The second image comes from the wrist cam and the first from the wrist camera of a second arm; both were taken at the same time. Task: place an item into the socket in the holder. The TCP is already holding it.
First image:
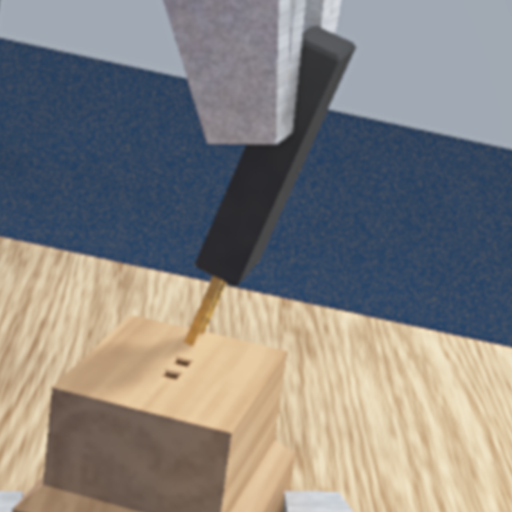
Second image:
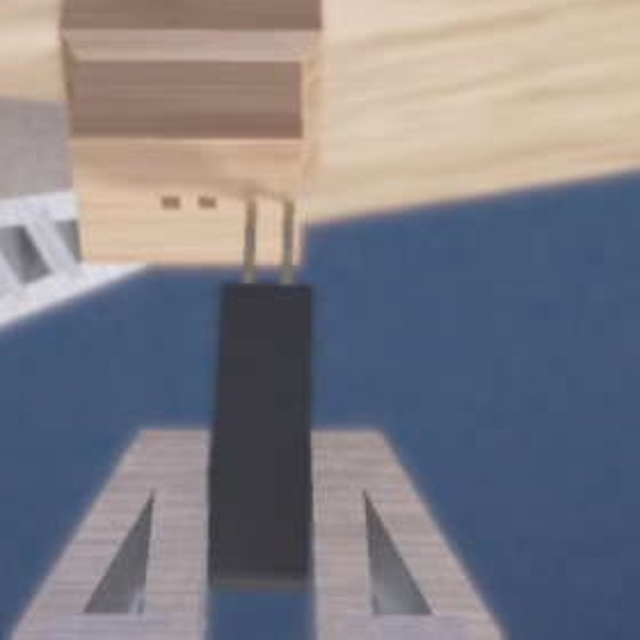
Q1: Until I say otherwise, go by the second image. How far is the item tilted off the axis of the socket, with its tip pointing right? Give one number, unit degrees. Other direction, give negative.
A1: +1
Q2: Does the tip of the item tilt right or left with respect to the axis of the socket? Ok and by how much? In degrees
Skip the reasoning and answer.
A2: 1° right
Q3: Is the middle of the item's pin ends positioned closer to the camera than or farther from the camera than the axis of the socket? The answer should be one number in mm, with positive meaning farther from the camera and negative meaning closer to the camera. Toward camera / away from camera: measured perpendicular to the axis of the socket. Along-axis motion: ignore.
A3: -1
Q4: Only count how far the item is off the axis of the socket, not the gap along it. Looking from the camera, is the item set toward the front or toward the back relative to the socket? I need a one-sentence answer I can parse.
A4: It is set toward the front.
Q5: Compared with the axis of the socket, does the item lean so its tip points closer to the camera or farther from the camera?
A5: Closer
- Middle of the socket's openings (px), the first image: [176, 367]
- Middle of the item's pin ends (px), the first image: [194, 336]
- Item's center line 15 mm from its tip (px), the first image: [270, 166]
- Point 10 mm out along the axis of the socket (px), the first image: [191, 237]
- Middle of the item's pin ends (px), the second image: [270, 203]
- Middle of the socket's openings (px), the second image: [188, 204]
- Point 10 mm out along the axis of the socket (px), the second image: [181, 321]
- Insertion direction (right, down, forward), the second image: [0.00, -0.67, 0.74]
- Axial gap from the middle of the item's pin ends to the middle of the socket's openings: 0 mm
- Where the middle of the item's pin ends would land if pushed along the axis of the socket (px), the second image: [270, 200]
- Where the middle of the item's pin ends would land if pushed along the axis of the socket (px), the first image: [194, 340]
